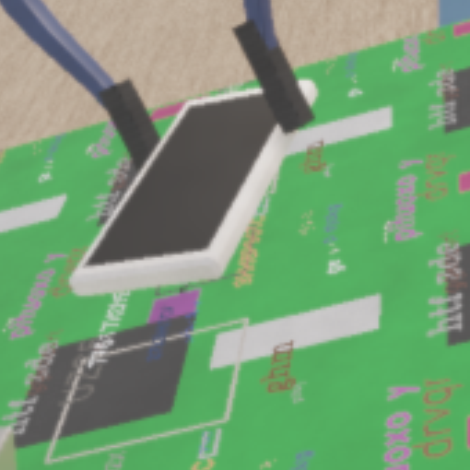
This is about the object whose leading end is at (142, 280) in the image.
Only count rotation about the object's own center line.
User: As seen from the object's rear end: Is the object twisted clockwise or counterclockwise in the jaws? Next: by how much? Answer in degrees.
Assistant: Counterclockwise, 13°

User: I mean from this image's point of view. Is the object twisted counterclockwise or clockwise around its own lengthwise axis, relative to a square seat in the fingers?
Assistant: Clockwise

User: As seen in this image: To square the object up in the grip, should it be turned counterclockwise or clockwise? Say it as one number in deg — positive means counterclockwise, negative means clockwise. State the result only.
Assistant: 13
